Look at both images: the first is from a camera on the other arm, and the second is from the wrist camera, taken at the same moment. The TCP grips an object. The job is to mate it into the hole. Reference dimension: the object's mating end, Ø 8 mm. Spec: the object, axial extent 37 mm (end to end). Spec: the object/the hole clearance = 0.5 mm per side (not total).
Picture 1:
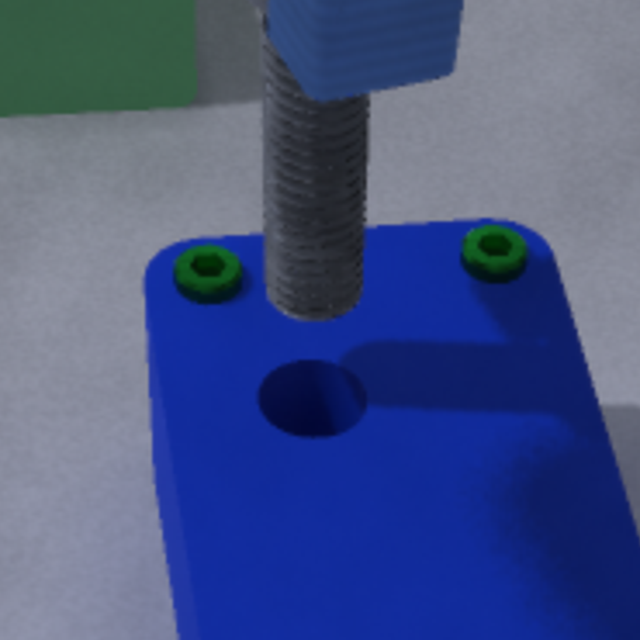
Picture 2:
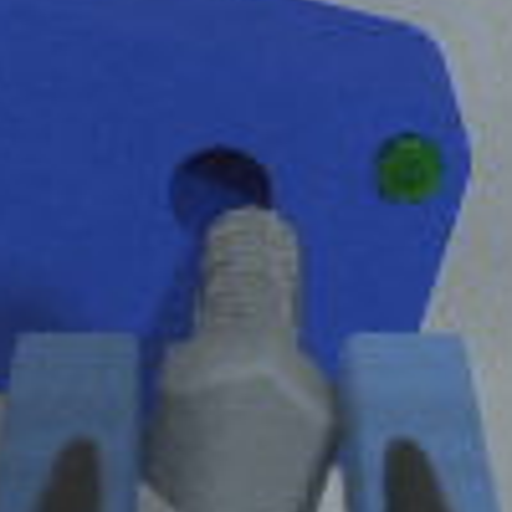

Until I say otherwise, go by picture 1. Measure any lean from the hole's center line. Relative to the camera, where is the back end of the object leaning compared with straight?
Toward the camera
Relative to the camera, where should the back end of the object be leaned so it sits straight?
Away from the camera
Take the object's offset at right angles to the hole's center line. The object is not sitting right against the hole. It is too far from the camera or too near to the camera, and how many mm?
Too far from the camera, by 3 mm.
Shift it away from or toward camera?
Toward
